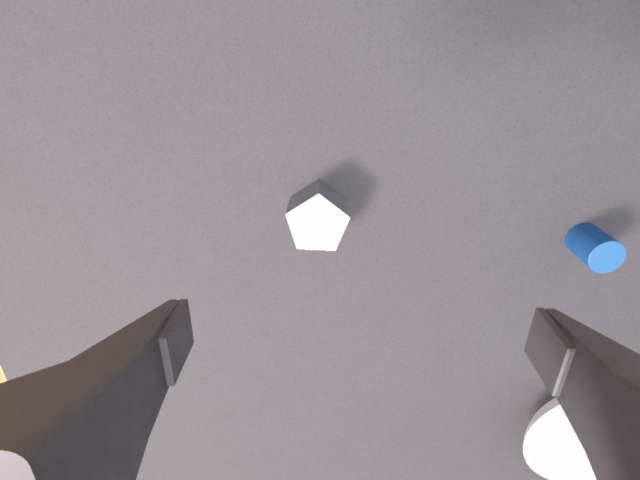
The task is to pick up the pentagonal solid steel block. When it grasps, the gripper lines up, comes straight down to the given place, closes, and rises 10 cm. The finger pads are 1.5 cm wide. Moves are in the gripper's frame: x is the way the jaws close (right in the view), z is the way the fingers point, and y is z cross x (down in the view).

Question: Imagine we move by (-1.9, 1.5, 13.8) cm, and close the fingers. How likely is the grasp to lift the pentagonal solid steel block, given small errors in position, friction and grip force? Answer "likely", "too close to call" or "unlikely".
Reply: too close to call
